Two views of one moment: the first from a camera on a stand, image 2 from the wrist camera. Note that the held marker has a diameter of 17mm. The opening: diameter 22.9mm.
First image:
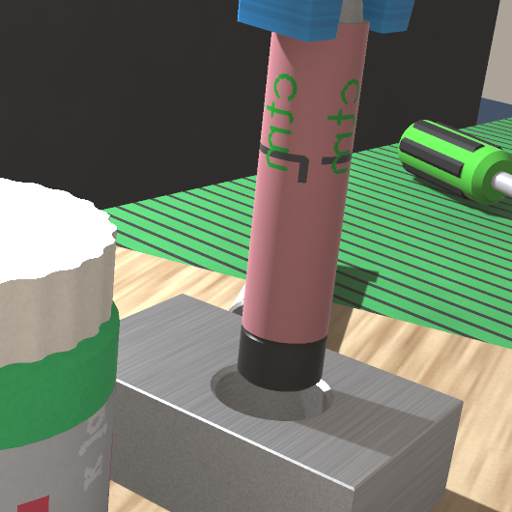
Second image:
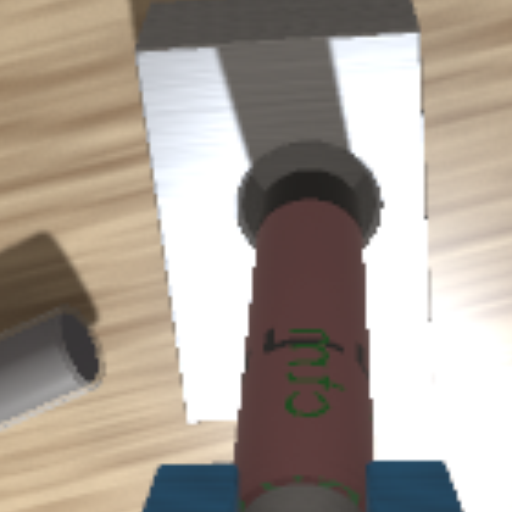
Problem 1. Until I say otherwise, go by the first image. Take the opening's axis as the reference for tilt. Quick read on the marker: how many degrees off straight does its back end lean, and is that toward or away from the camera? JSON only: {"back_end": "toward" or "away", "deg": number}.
{"back_end": "away", "deg": 2}
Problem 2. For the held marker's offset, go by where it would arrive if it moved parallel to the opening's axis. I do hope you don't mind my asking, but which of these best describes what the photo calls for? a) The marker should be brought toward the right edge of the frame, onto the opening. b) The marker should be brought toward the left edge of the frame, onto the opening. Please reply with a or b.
b
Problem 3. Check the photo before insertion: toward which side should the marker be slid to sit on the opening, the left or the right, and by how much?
The left, 1 mm
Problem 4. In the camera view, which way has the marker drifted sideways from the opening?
To the right
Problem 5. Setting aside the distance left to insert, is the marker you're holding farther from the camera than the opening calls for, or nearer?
Nearer
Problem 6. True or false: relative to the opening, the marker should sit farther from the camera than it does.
True
